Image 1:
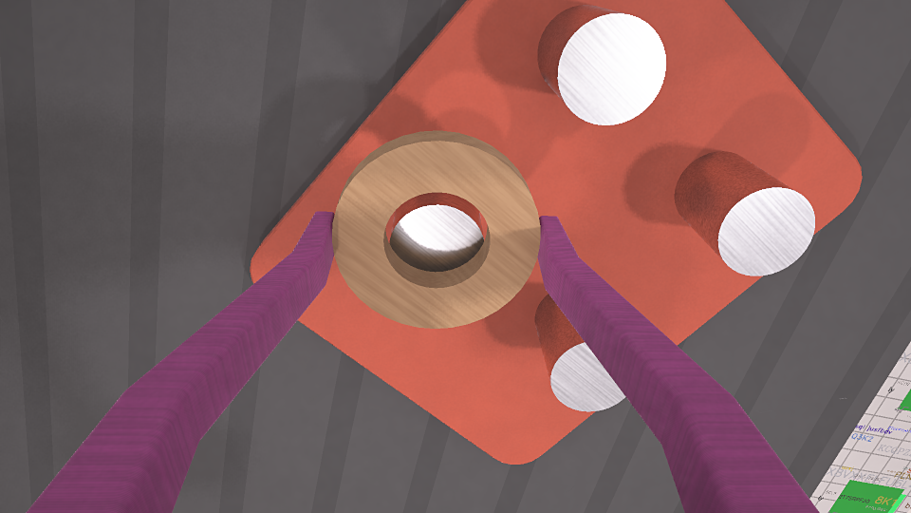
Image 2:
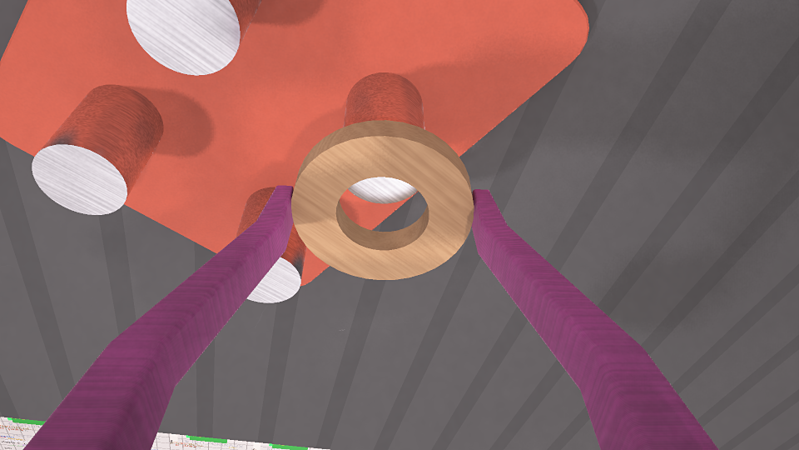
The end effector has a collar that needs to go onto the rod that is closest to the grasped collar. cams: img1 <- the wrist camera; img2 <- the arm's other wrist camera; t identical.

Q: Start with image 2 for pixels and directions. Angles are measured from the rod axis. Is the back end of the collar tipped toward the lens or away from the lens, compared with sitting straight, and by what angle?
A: Toward the lens, 3°

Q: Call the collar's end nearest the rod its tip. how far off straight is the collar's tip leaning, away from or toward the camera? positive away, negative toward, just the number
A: +3°

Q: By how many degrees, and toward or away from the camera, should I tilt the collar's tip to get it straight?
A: 3 degrees, toward the camera.

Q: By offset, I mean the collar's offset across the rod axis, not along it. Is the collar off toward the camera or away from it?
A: away

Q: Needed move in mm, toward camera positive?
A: 7.2 mm

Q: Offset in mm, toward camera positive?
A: -7.2 mm
